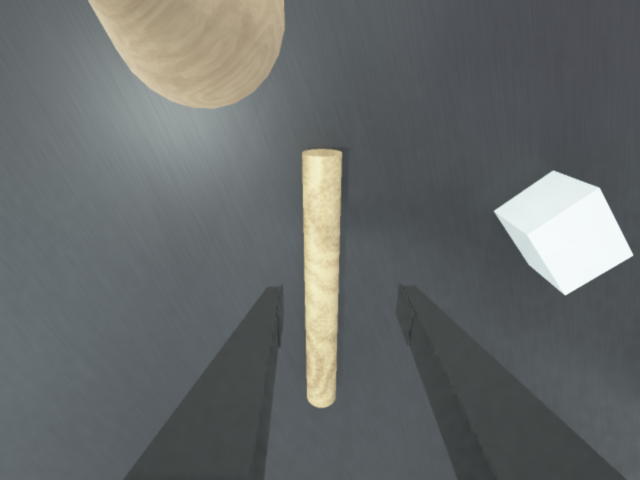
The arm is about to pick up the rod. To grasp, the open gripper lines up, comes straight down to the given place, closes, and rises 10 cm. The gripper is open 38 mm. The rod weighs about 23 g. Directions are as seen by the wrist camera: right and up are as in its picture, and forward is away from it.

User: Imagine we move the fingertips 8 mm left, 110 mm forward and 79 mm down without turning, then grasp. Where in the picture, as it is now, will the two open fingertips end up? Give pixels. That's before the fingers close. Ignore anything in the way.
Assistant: (288, 393) and (347, 392)

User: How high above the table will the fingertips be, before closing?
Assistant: 5 mm

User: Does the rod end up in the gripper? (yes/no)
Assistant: yes

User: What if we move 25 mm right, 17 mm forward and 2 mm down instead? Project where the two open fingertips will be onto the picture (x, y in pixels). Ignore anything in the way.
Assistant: (353, 297) and (452, 296)

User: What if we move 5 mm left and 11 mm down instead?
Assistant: (267, 333) and (380, 331)

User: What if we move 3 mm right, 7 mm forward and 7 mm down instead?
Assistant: (295, 316) and (402, 314)

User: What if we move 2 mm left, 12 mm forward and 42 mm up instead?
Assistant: (281, 181) and (384, 180)

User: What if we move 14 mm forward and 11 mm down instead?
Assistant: (287, 322) and (388, 321)

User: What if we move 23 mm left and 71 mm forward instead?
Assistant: (254, 277) and (326, 276)

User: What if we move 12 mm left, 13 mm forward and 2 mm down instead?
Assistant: (254, 299) and (357, 298)
